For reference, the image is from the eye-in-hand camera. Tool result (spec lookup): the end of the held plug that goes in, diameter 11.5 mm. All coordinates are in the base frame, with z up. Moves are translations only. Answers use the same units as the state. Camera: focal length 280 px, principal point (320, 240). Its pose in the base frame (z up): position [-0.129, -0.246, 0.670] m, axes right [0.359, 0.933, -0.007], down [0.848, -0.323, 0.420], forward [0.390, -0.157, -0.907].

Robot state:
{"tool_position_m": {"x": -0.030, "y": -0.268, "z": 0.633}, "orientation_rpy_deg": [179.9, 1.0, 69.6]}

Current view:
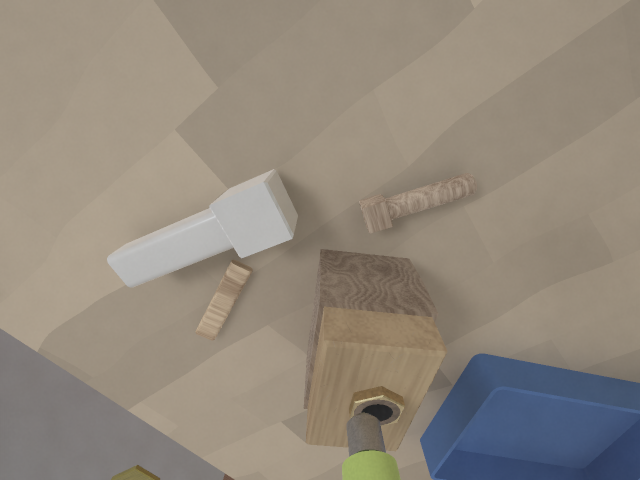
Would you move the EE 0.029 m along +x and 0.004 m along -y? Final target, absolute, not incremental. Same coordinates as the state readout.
{"x": -0.001, "y": -0.272, "z": 0.633}
